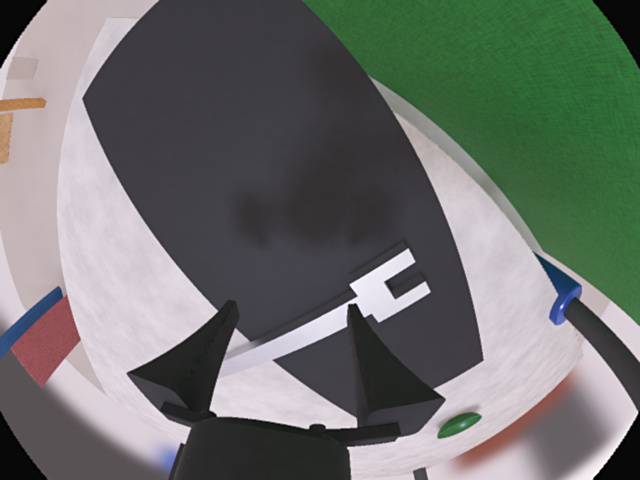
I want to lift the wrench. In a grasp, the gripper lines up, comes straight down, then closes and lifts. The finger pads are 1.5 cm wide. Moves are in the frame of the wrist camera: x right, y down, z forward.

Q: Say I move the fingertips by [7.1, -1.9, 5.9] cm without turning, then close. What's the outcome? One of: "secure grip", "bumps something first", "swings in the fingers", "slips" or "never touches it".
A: swings in the fingers

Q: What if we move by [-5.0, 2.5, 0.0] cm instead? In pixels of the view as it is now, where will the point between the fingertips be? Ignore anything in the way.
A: [219, 341]

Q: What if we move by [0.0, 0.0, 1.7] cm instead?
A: [294, 303]
